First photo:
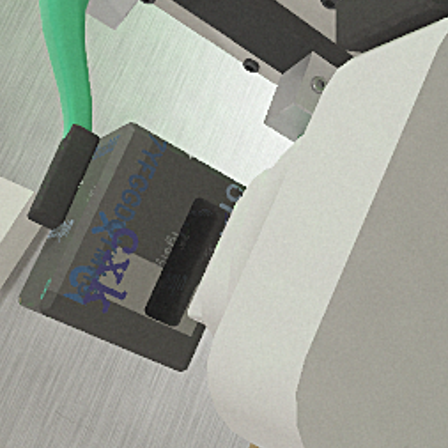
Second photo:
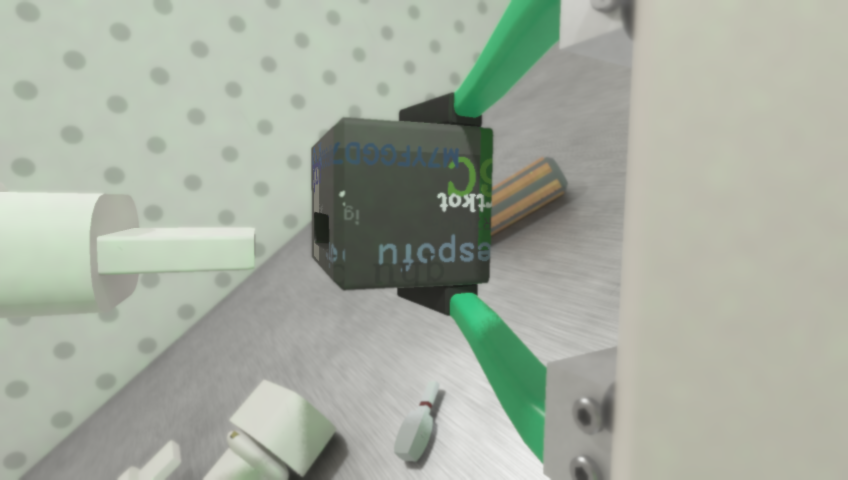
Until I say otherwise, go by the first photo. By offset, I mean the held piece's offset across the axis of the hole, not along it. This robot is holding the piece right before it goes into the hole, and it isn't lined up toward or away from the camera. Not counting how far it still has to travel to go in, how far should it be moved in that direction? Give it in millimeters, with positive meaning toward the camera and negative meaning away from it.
+3.7 mm
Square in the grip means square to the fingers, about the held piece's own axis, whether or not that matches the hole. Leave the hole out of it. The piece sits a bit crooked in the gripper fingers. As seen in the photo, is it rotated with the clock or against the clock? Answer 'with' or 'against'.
with
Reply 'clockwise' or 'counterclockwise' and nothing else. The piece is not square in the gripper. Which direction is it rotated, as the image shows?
clockwise
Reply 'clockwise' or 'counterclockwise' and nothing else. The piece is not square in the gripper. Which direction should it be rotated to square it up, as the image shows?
counterclockwise
